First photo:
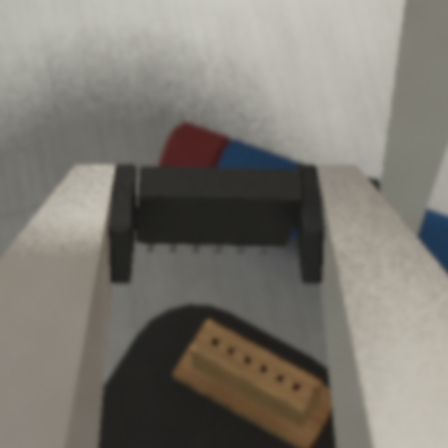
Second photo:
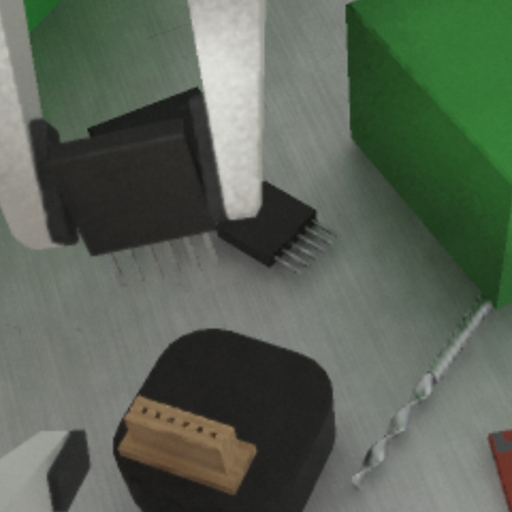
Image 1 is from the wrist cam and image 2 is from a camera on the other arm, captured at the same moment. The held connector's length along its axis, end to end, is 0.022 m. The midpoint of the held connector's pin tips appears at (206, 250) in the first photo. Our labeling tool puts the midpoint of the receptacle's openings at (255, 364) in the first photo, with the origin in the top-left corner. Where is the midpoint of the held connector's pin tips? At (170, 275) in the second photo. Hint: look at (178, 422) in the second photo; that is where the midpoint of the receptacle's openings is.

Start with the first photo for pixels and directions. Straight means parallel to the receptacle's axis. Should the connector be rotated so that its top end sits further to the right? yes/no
no

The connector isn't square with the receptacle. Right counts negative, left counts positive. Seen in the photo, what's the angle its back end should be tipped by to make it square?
5.8°

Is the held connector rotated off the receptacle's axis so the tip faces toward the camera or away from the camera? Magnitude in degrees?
away, 6.4°

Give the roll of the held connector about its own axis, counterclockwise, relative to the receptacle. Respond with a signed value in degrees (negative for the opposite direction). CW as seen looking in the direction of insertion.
30.9

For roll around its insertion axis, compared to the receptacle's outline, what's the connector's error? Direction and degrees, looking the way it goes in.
Counterclockwise 30.9°

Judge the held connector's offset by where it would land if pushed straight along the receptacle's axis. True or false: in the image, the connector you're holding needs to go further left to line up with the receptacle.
False

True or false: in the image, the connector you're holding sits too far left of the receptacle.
True

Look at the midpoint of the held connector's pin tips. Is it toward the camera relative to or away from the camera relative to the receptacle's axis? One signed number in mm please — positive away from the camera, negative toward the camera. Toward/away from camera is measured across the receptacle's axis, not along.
1.0

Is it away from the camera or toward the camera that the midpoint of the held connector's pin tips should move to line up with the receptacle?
toward

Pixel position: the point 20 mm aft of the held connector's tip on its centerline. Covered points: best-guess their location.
(220, 191)

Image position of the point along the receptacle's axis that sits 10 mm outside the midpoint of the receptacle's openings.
(255, 338)

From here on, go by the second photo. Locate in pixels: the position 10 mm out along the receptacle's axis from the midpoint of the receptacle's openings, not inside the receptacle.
(166, 388)

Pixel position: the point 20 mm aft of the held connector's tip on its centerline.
(120, 155)

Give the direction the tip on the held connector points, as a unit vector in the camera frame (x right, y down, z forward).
[0.13, 0.57, 0.81]

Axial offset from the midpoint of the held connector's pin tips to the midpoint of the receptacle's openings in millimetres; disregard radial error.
37.2 mm

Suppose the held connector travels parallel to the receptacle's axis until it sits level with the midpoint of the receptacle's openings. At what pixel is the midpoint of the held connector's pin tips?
(211, 421)

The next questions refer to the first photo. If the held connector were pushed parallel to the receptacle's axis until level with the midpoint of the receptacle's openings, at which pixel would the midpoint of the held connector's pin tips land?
(215, 359)
